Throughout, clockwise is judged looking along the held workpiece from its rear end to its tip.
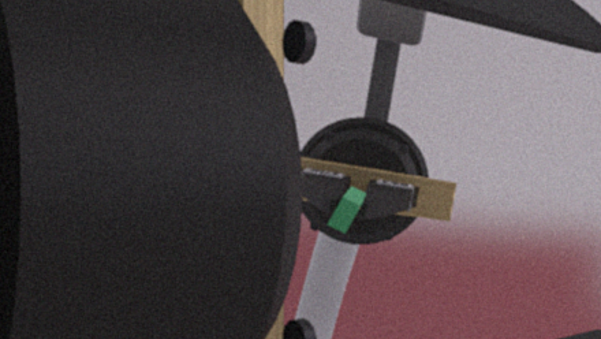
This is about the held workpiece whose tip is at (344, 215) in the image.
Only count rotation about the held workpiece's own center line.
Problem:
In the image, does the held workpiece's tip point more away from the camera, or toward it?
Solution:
Toward
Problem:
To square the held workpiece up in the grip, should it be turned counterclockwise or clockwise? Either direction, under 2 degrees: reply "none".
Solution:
Clockwise
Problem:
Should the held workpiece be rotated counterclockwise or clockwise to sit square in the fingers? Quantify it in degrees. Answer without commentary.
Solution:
19 degrees clockwise
